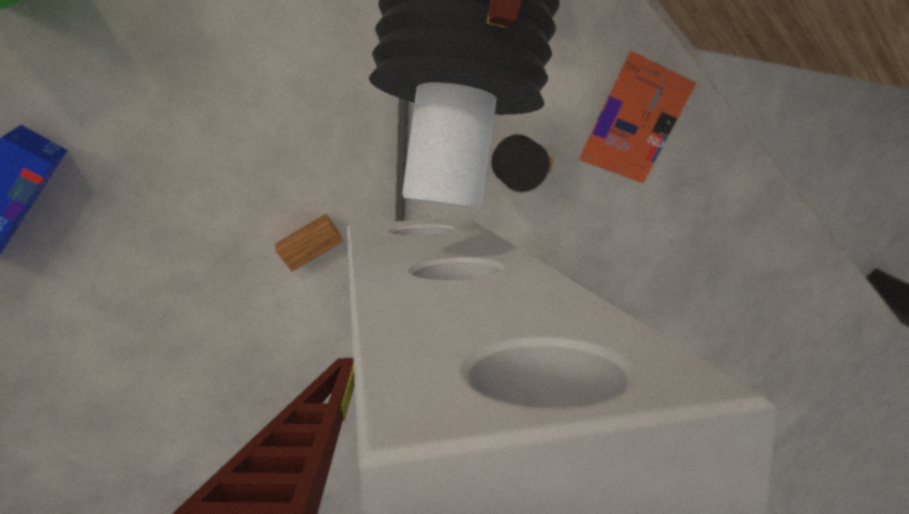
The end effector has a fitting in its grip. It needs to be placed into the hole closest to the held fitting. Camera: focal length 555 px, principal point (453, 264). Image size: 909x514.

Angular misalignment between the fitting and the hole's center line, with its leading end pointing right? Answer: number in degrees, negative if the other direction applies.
-11

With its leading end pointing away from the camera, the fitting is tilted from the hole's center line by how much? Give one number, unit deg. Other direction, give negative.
-8

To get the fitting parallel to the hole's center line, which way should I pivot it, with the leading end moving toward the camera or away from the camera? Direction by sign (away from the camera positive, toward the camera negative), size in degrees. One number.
8

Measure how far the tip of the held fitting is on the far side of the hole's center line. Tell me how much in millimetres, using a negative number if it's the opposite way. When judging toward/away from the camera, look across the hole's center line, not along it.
1.3

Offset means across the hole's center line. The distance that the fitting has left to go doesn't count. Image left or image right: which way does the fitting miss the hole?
Image left
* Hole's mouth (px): (456, 268)
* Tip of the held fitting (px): (441, 203)
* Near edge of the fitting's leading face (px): (442, 202)
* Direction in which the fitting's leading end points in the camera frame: [-0.14, 0.99, 0.08]
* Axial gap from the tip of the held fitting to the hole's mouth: 14.9 mm
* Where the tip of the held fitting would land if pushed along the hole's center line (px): (444, 267)
